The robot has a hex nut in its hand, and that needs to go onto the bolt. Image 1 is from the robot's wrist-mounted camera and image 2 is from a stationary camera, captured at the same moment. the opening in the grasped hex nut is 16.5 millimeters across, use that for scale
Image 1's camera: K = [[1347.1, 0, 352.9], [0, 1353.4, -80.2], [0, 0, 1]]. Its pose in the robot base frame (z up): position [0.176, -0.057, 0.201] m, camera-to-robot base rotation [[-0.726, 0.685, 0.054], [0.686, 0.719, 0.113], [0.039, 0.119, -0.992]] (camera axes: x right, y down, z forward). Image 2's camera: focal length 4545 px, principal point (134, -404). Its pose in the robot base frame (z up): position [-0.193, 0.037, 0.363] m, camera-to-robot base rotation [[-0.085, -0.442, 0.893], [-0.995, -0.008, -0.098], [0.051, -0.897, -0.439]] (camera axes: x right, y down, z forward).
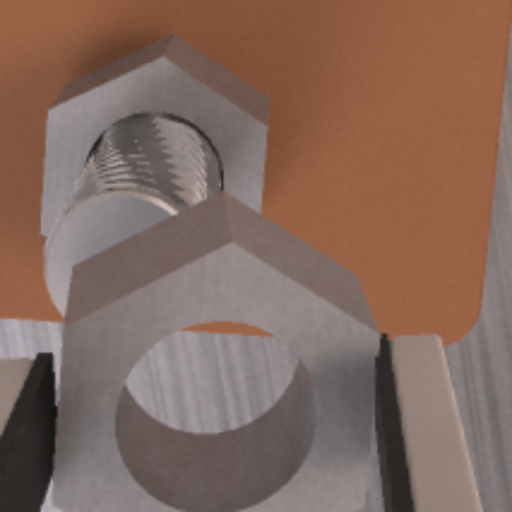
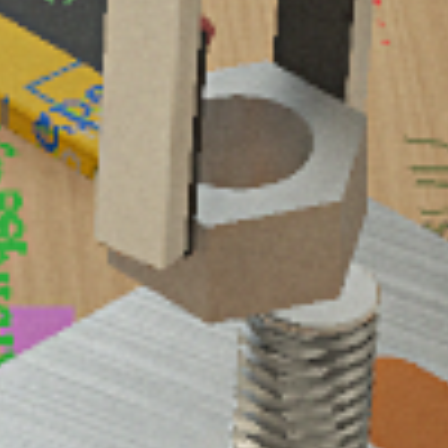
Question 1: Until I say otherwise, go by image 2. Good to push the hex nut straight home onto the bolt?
No. Swing the hex nut's back end 3° to the right and 5° further from the camera, pivoting on its leading end. Move the hex nut 8.5 mm to the right and 5.1 mm further from the camera. Then slide it straight on.
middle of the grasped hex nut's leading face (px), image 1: (210, 347)
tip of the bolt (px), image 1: (122, 269)
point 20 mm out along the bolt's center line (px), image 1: (90, 360)
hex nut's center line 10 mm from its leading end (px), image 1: (215, 398)
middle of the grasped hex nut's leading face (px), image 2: (238, 240)
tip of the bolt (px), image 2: (312, 287)
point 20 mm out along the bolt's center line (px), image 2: (324, 134)
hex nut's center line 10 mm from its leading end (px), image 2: (238, 168)
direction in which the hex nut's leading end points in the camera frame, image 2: [0.01, 0.86, 0.52]
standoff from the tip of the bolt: 8.8 mm
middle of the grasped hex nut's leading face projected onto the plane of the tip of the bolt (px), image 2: (233, 307)
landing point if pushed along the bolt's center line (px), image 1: (216, 308)
